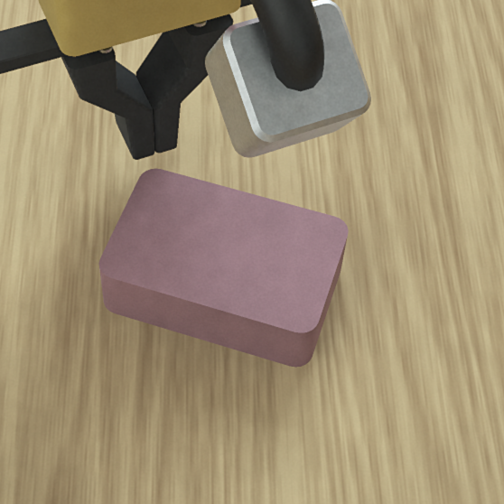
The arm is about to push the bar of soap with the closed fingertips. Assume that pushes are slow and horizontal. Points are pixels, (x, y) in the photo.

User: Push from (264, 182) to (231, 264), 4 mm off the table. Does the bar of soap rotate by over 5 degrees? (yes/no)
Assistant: no
